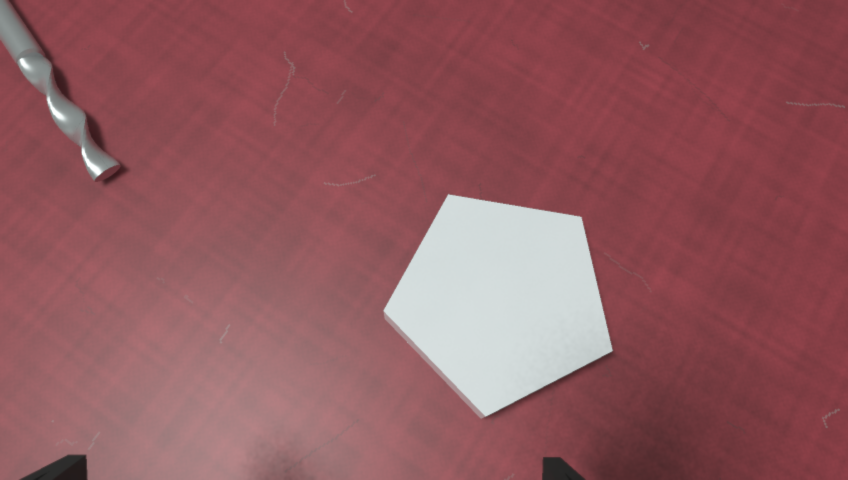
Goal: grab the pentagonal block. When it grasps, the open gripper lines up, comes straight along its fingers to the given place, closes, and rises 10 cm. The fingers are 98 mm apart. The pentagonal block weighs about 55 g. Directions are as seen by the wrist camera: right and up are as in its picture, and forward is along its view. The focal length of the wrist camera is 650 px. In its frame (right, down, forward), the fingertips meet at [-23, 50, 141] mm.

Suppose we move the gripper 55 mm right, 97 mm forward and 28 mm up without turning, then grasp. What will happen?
It's held firmly, and lifts cleanly.
